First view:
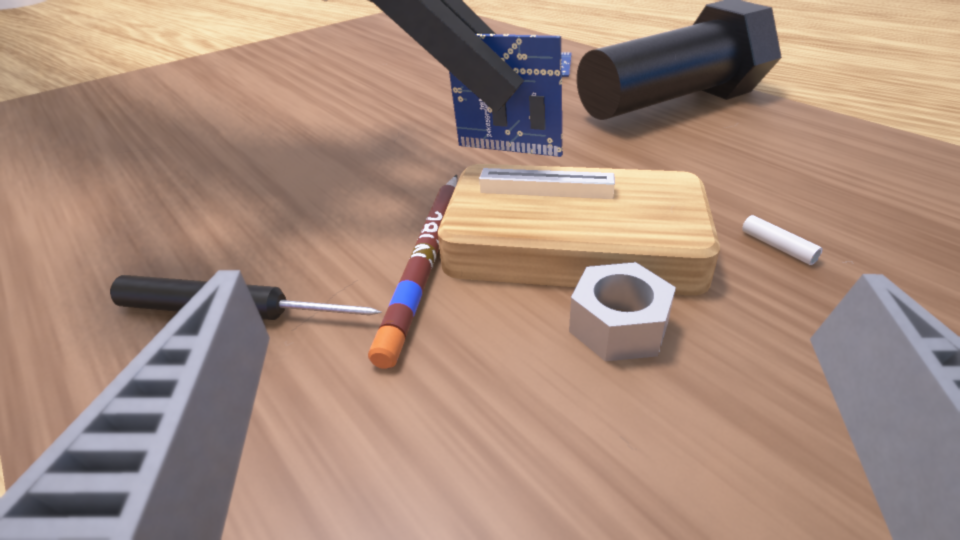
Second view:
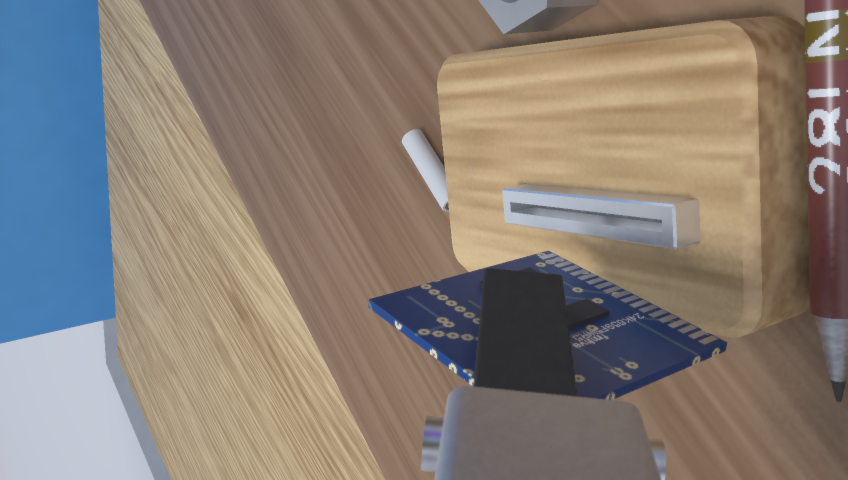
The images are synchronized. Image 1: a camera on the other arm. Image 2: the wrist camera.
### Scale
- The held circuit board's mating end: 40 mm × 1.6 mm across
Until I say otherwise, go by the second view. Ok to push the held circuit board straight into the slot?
Not yet. Tilt the held circuit board's rear end 3° away from the camera, pivoting on its leading end. Twist it 15° counterclockwise, as seen from its rear end. Move the held circuit board 16 mm up in the image and 10 mm away from the camera. Then guide it straight in.
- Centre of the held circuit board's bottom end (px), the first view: [509, 150]
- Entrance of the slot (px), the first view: [546, 175]
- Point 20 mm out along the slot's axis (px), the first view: [548, 120]
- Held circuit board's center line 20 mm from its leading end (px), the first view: [504, 96]
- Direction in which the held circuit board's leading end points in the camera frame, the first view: [0.10, 0.79, 0.60]
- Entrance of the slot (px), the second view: [578, 215]
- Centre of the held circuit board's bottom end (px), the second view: [629, 295]
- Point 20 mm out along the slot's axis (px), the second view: [491, 235]
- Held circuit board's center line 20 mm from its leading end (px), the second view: [543, 324]
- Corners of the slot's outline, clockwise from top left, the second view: [510, 201], [661, 219], [662, 232], [510, 212]
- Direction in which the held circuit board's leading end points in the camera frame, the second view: [0.81, -0.20, 0.56]
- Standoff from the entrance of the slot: 3 mm
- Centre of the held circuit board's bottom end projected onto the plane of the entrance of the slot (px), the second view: [640, 292]
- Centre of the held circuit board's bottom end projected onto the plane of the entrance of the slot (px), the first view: [509, 157]
